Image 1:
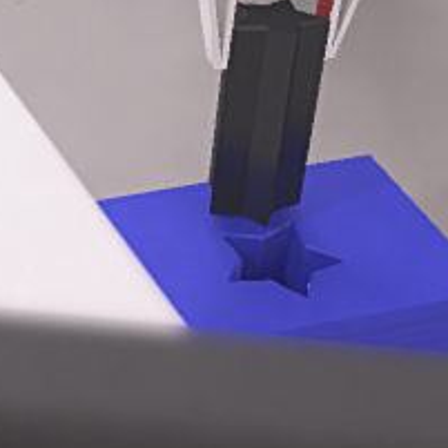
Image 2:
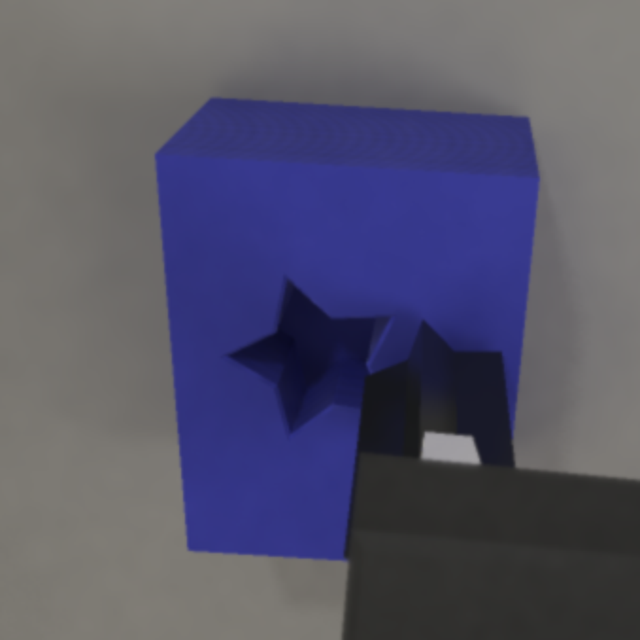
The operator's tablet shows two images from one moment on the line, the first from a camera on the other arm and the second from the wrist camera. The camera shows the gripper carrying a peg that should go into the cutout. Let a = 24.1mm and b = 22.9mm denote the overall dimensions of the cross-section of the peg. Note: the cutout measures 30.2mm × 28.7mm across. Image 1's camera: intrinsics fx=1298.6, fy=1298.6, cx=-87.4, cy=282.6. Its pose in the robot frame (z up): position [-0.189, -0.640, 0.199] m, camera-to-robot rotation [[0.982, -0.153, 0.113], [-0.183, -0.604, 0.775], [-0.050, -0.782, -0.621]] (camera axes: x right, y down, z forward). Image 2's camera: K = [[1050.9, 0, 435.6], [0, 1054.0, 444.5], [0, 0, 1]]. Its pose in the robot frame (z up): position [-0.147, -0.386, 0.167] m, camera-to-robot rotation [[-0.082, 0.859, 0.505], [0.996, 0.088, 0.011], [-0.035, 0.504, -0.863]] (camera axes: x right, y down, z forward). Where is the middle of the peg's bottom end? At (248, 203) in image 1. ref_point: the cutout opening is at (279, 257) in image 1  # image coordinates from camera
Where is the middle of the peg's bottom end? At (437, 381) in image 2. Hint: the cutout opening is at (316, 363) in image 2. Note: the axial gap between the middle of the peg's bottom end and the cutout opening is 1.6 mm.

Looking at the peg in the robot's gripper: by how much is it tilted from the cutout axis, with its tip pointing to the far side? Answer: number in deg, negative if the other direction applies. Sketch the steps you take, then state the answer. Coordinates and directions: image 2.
Tip at (437, 381)
10 mm back along its center line: (437, 410)
If it were straight, that would be at (435, 408)
The difference has a component of 1.2 px to the far side
At about 5.31 px/mm, that's 1.2 / 5.31 = 0.2 mm
Its rear end leans asin(0.2 / 10) = 1° that way, so its tip points to the near side
So: -1
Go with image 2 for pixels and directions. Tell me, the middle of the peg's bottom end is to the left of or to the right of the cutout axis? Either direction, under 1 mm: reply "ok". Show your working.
Tip at (437, 381), cutout at (316, 363)
Gap along the axis ≈ 1.6 mm
Pushed straight in, it lands at (437, 377)
Its miss has a component of 122.1 px right
Scale that way ≈ 5.7 px/mm
Offset = 122.1 / 5.7 = 21.4 mm
So: right
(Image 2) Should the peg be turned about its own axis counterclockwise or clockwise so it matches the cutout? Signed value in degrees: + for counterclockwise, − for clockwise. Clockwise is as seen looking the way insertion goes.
4
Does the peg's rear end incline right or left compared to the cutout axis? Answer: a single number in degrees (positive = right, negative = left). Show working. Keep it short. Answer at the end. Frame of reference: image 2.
Tip at (437, 381)
10 mm back along its center line: (437, 410)
If it were straight, that would be at (435, 408)
The difference has a component of 2.4 px right
At about 5.99 px/mm, that's 2.4 / 5.99 = 0.4 mm
Its rear end leans asin(0.4 / 10) = 2° that way, so its tip points left
So: 2
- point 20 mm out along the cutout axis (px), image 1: (289, 190)
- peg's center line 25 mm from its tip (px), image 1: (261, 117)
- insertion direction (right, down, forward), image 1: [0.05, 0.78, 0.62]
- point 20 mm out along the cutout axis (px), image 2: (299, 418)
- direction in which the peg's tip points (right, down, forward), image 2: [0.00, -0.53, 0.85]
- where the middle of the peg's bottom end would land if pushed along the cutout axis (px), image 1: (248, 208)
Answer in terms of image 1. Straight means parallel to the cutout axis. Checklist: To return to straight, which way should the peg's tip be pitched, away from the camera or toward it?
The tip should be pitched 3° away from the camera.
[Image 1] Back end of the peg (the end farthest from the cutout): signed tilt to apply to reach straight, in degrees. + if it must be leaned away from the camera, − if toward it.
-3°
